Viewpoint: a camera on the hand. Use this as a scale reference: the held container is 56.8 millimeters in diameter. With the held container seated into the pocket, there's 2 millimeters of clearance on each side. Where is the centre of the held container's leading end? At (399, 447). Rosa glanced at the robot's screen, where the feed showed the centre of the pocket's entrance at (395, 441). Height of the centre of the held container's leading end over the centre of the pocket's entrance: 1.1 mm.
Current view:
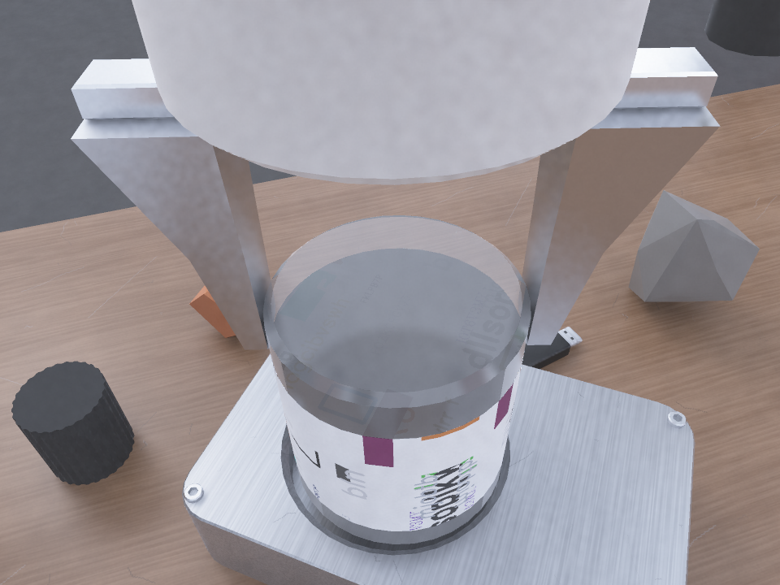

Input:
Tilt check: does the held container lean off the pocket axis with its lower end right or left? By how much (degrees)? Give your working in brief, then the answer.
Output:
Lower end at (399, 447)
50 mm back along its center line: (397, 326)
If it were straight, that would be at (397, 326)
The difference has a component of 0.0 px left
At about 4.46 px/mm, that's 0.0 / 4.46 = 0.0 mm
Its upper end leans asin(0.0 / 50) = 0° that way
=> 0°
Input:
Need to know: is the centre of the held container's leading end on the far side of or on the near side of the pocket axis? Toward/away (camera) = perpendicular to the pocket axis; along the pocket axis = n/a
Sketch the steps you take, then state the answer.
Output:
Lower end at (399, 447), pocket at (395, 441)
Gap along the axis ≈ 1.1 mm
Pushed straight in, it lands at (399, 449)
Its miss has a component of 8.0 px to the near side
Scale that way ≈ 3.09 px/mm
Offset = 8.0 / 3.09 = 2.6 mm
=> near side
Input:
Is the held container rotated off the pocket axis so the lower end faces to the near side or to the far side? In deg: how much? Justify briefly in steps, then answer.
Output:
Lower end at (399, 447)
50 mm back along its center line: (397, 326)
If it were straight, that would be at (397, 326)
The difference has a component of 0.0 px to the far side
At about 3.29 px/mm, that's 0.0 / 3.29 = 0.0 mm
Its upper end leans asin(0.0 / 50) = 0° that way
=> 0°
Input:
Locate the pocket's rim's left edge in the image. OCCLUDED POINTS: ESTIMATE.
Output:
(288, 443)
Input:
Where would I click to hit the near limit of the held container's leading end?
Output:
(401, 539)
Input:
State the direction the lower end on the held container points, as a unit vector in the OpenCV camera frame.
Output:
[0.02, 0.71, 0.70]
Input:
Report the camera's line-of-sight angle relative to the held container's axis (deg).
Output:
32°
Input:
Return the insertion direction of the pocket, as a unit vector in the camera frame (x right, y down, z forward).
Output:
[0.02, 0.71, 0.70]
